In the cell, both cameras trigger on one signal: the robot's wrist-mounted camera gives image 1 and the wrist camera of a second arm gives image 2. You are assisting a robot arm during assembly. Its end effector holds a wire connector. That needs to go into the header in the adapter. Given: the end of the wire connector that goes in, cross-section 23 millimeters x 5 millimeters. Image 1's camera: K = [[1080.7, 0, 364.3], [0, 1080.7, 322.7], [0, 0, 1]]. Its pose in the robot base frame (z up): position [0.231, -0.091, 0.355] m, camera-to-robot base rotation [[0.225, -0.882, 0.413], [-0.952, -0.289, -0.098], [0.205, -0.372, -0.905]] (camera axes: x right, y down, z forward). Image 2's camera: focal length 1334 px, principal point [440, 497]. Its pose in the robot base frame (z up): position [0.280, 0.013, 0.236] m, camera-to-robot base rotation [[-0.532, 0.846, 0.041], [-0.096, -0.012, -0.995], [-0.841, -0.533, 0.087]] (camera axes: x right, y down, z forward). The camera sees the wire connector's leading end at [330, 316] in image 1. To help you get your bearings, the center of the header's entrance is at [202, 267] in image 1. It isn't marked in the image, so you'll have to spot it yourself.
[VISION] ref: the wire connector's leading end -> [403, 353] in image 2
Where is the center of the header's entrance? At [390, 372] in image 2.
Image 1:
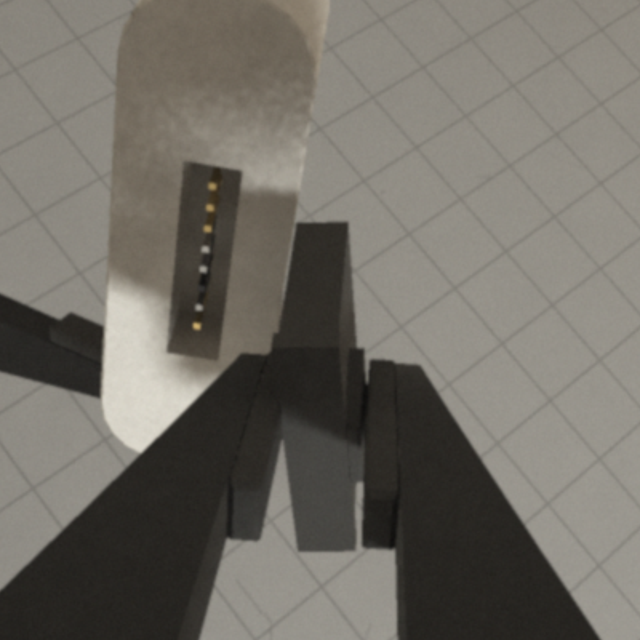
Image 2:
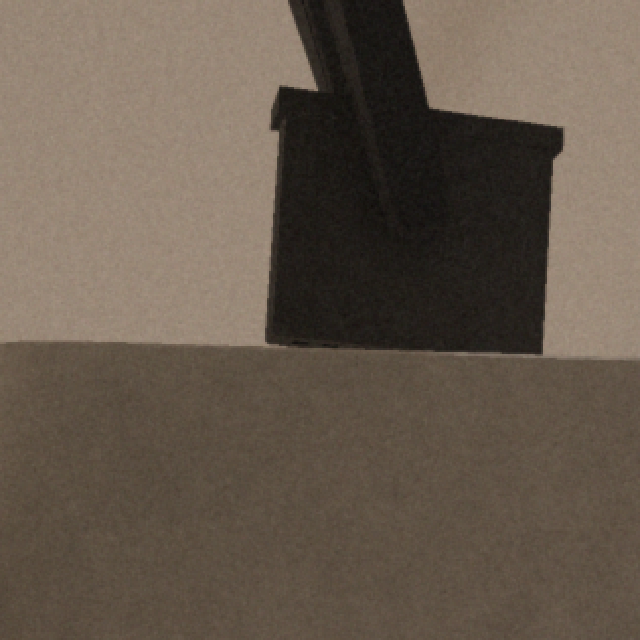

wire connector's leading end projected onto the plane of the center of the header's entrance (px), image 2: [402, 399]
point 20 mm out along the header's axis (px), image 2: [398, 108]
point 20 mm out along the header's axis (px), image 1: [167, 388]
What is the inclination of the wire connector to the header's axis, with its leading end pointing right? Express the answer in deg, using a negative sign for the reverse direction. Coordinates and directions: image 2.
-2
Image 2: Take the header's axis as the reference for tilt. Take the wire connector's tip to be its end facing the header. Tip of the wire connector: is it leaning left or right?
Left.
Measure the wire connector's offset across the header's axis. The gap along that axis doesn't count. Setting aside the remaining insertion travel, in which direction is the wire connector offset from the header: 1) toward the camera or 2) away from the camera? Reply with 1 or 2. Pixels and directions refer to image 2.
2
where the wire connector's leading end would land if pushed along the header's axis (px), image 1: [332, 295]
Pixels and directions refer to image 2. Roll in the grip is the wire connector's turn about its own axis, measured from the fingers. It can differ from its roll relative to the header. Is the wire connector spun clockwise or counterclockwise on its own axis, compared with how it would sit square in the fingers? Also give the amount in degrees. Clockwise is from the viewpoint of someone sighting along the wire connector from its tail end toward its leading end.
6 degrees counterclockwise
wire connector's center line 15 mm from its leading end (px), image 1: [320, 415]
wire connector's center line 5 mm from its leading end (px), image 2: [407, 295]
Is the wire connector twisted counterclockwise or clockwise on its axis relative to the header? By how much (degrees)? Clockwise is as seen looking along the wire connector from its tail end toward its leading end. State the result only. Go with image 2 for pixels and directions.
13 degrees counterclockwise
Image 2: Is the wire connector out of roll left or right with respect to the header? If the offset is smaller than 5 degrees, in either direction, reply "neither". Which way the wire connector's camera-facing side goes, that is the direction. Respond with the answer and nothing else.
right
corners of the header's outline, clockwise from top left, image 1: [183, 160], [242, 170], [218, 361], [166, 352]
